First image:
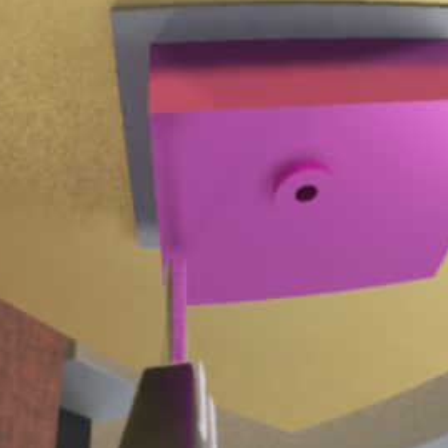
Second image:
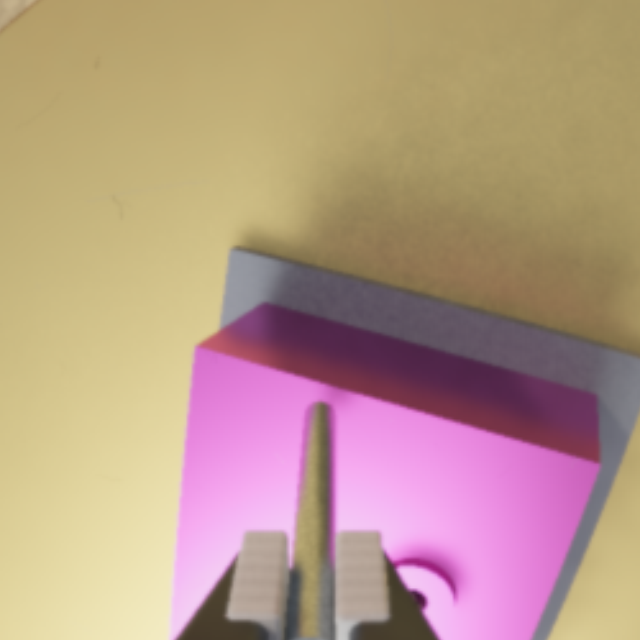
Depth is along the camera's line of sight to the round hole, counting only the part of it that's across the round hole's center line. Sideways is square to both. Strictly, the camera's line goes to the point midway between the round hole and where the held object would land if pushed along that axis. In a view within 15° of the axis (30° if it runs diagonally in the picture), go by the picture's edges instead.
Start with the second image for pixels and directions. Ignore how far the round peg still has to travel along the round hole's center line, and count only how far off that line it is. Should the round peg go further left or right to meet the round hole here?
right
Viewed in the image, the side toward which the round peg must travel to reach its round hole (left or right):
Right
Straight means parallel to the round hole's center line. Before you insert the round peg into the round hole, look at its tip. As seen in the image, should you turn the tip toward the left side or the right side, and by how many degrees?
The right side, 16 degrees
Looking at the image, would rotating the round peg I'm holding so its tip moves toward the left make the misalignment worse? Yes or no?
Yes
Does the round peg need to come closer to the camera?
No.
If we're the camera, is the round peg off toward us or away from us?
toward us
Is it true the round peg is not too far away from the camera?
Yes
